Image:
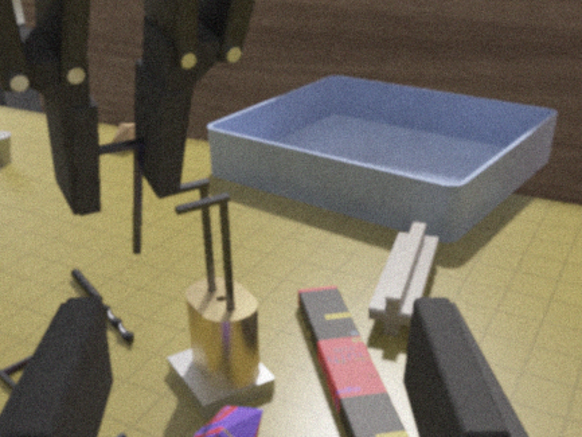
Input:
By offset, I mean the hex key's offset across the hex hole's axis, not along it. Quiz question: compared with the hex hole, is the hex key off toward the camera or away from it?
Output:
Away from it
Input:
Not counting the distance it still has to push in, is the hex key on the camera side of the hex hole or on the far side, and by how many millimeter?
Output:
On the far side, 10 mm.
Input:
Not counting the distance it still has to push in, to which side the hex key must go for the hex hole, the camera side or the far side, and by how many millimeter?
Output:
To the camera side, 10 mm.
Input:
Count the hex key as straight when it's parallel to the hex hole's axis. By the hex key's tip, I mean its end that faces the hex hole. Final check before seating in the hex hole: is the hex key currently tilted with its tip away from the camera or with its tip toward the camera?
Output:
It is tilted with its tip 16° away from the camera.
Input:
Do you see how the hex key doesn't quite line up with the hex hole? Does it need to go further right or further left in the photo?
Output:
It needs to go further right.
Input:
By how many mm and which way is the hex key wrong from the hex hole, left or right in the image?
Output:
30 mm left
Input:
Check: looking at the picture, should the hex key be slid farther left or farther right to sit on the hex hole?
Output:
Farther right
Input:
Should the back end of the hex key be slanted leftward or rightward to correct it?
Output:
It should be slanted leftward.
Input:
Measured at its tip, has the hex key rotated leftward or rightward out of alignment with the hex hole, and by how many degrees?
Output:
Leftward, 8°
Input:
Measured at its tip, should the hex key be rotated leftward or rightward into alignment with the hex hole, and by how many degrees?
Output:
Rightward, 8°
